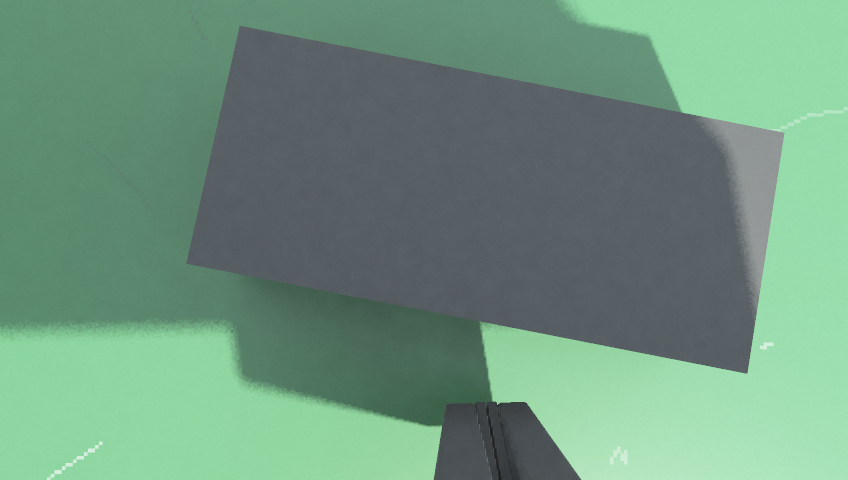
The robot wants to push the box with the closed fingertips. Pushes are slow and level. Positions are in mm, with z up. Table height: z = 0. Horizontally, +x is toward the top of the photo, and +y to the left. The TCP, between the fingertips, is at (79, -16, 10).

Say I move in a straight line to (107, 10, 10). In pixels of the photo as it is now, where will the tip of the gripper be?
(310, 249)

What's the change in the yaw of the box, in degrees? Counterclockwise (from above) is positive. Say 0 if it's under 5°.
-17

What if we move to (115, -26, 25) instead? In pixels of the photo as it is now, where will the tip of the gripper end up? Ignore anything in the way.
(571, 184)
